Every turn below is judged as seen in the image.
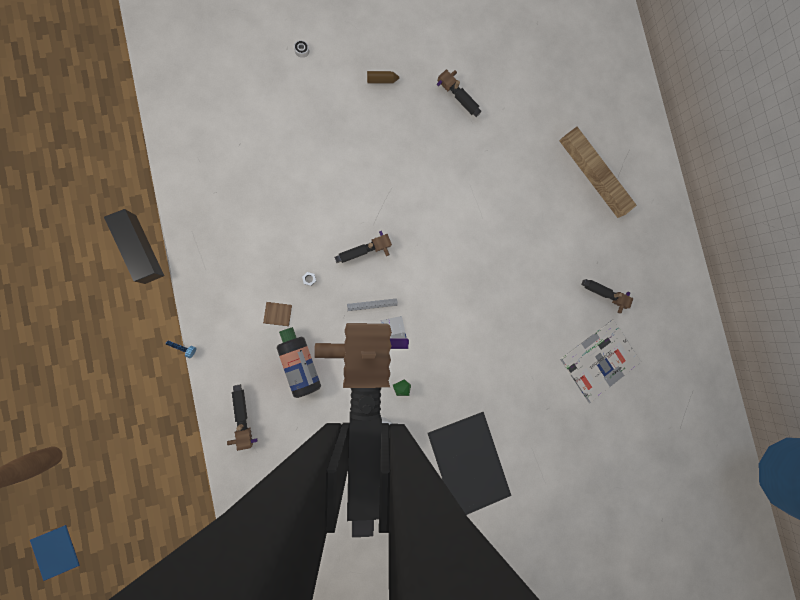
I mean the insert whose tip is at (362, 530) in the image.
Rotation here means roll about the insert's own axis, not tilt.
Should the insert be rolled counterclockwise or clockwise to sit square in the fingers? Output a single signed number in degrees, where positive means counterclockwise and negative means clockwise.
-6
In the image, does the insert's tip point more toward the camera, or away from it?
away
